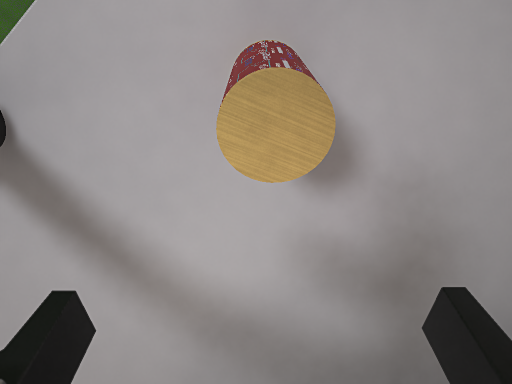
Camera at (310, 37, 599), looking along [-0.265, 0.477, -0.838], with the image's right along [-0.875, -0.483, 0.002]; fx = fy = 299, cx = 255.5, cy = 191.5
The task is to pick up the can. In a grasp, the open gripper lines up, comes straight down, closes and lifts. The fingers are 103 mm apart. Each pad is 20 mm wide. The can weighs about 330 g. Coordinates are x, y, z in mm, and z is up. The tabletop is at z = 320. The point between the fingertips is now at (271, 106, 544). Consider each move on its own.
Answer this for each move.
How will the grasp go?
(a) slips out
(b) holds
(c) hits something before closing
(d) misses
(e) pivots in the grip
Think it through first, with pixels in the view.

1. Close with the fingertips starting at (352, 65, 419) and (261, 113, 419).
Open fingertips: (157, 5) and (264, 157)
Their height above the table: 99 mm
Way in: a finger hits the can at (279, 167).
Answer: c

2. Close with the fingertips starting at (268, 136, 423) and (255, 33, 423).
Open fingertips: (239, 182) and (347, 48)
Their height above the table: 103 mm
Way in: clear.
The fingers overlap it by 19 mm from their tips.
Width at the pads: 65 mm
Once gripped, the pads press on it head-on.
Weight: about 330 g
Center of mass: (270, 100), 8 mm horizontally from the middle of where it's gripped
The pads can hold that.
Answer: b

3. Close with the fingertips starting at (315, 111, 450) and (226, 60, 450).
Open fingertips: (179, 136) and (374, 134)
Their height above the table: 130 mm
Way in: clear.
Between the pads: nothing. They close 8 mm short of it.
Answer: d

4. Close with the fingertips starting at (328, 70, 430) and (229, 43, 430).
Open fingertips: (191, 43) and (377, 92)
Their height above the table: 110 mm
Way in: clear.
The fingers overlap it by 12 mm from their tips.
They meet a corner or a slope.
That's too steep for friction to hold.
Answer: a

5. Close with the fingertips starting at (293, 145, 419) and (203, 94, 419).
Open fingertips: (201, 173) and (350, 172)
Their height above the table: 99 mm
Way in: clear.
The fingers overlap it by 23 mm from their tips.
They meet a corner or a slope.
That's too steep for friction to hold.
Answer: a
